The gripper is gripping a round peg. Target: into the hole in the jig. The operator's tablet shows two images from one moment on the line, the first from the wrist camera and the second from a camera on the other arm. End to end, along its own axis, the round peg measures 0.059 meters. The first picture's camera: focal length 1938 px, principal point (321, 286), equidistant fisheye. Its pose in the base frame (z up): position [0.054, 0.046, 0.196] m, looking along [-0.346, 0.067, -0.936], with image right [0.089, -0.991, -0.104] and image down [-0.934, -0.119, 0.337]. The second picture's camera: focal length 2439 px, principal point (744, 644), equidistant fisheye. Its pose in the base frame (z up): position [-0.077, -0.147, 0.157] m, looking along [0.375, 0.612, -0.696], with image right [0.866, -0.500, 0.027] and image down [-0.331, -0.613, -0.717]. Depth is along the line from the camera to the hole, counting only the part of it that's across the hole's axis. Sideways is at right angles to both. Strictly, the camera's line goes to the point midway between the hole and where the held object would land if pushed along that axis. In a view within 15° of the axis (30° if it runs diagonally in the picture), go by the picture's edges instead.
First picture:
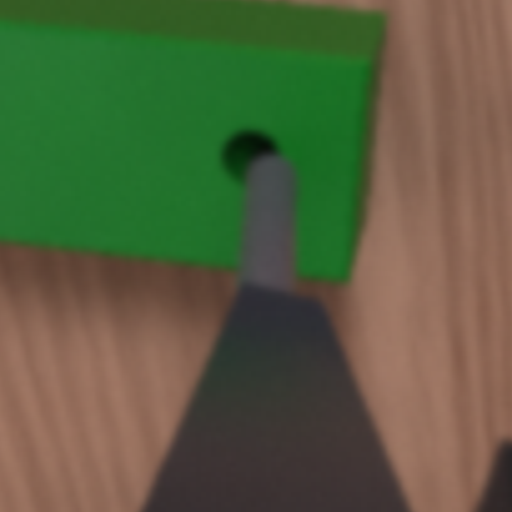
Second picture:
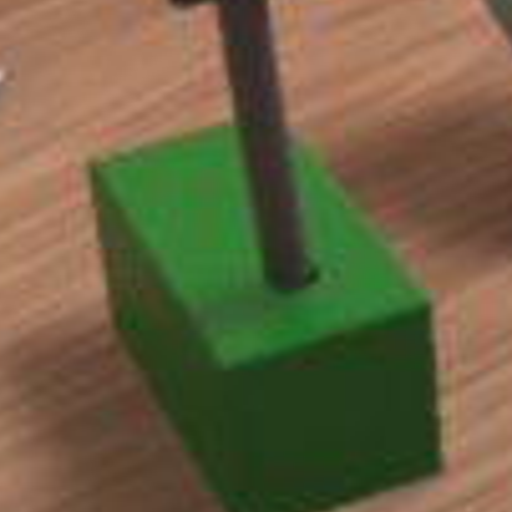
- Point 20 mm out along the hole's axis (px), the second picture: (275, 124)
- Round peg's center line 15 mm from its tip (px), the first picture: (268, 236)
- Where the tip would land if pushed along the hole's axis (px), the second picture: (289, 289)
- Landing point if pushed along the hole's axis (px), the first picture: (275, 172)
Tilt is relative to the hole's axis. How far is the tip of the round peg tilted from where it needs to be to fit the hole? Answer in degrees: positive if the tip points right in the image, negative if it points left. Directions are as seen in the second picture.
+3°
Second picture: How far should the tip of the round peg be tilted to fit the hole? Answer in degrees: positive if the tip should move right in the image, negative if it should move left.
-3°
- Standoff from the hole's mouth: 3 mm
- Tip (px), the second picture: (287, 271)
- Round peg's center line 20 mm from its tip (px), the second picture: (263, 134)
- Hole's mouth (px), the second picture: (291, 274)
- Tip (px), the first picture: (272, 179)
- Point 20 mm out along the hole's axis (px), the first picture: (222, 214)
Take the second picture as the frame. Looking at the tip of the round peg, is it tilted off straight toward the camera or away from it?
Away
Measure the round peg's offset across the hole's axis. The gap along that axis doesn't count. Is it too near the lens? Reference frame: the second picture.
Yes
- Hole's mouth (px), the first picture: (250, 158)
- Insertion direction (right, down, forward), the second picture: [-0.03, 0.72, 0.70]
